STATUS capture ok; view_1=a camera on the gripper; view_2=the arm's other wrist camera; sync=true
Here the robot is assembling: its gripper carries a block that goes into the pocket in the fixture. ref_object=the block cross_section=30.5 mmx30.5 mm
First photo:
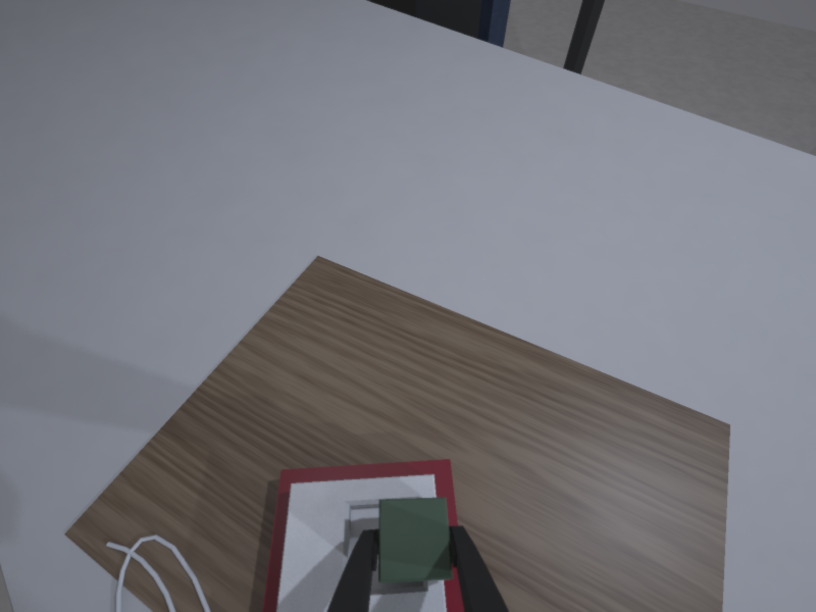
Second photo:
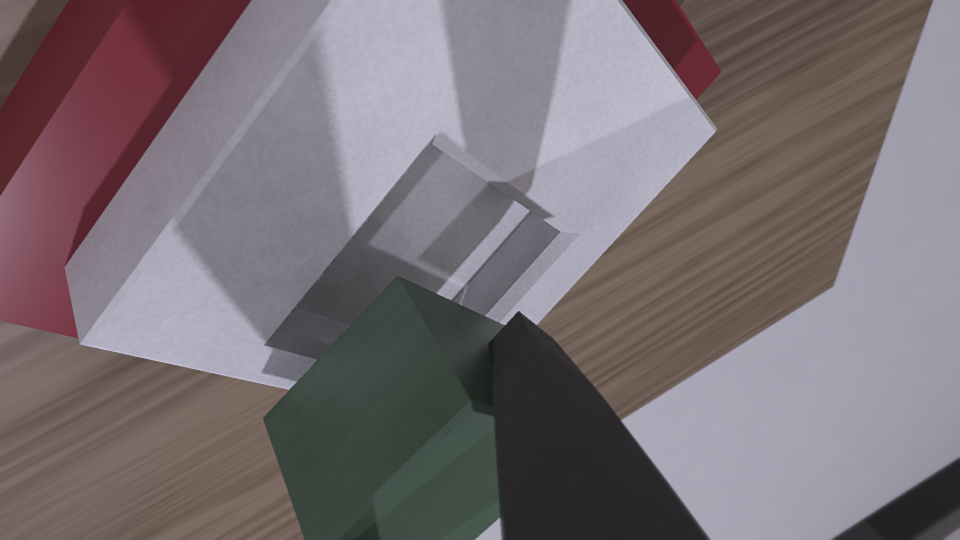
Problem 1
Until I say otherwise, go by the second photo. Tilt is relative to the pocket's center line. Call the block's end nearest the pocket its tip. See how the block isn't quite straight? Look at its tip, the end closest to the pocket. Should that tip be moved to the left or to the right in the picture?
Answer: Left

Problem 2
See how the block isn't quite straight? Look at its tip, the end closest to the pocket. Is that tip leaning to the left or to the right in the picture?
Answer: Right

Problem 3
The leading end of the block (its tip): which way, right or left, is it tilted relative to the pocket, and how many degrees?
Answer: Right, 3°

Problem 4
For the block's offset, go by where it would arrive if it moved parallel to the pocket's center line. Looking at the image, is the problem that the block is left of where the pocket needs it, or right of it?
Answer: It's left of it.

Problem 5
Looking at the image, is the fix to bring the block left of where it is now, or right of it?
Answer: The fix is to bring it right.

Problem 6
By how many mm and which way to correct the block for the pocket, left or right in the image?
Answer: 13 mm right

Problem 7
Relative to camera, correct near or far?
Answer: Near
